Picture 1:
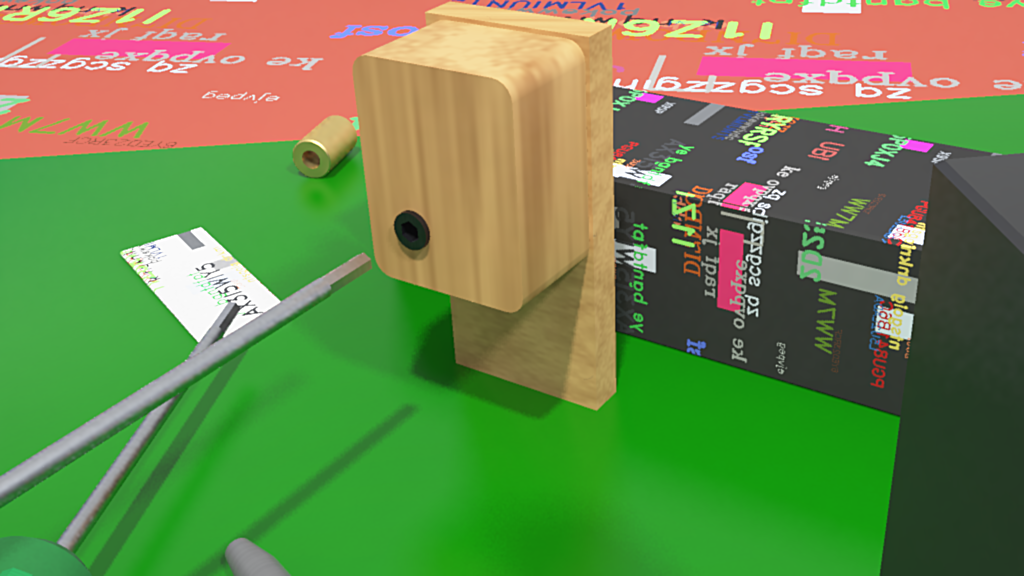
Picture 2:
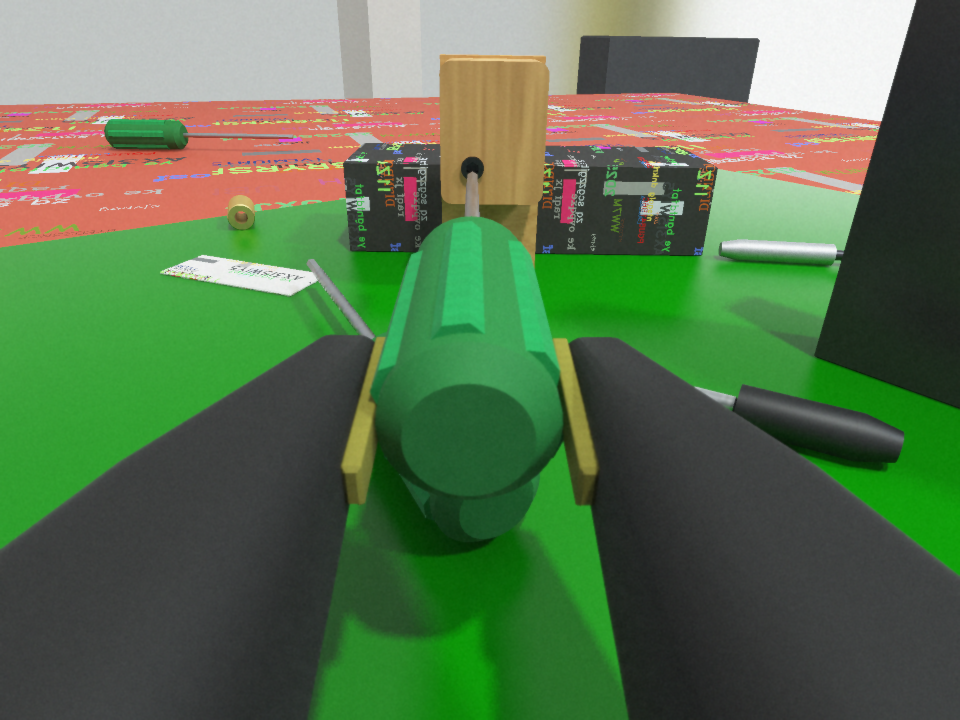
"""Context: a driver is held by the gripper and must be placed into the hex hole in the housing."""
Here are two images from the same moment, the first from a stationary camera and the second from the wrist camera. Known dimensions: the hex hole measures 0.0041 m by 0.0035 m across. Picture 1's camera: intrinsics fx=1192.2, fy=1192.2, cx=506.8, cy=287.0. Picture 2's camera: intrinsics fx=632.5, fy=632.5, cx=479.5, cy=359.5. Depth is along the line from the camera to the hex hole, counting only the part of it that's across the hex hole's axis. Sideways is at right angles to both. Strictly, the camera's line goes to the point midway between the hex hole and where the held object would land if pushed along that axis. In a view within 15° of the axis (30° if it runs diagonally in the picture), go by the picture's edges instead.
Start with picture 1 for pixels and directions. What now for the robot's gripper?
It's lined up and straight, so push it straight in.

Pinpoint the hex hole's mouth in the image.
(409, 231)

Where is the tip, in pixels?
(365, 261)

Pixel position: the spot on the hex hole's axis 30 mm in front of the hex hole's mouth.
(285, 310)

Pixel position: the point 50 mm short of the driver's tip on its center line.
(118, 417)

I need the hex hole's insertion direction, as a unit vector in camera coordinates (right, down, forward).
[0.57, -0.43, 0.70]

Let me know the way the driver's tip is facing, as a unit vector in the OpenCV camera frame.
[0.57, -0.43, 0.71]

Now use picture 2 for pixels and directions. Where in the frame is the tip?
(472, 177)

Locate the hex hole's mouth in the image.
(472, 168)

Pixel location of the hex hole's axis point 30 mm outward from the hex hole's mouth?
(472, 190)

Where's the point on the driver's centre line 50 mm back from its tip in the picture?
(471, 223)

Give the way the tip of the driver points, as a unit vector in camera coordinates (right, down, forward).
[-0.01, -0.46, 0.89]

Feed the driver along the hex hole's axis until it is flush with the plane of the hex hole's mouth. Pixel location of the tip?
(472, 169)

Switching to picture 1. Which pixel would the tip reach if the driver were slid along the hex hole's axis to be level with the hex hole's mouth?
(410, 232)
